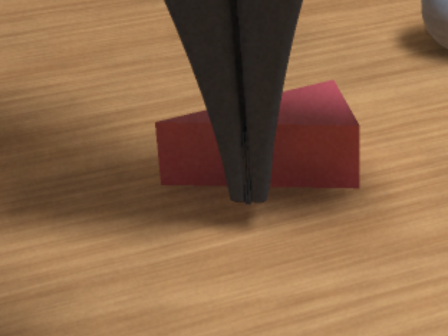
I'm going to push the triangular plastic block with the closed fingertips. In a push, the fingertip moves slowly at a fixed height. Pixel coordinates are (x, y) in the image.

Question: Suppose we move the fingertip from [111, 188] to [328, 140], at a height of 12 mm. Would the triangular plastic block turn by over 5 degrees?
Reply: Yes.

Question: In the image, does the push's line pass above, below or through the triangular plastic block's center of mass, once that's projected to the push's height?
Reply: Below it

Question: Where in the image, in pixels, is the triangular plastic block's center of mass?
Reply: [285, 139]

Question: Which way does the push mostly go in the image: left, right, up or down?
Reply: right
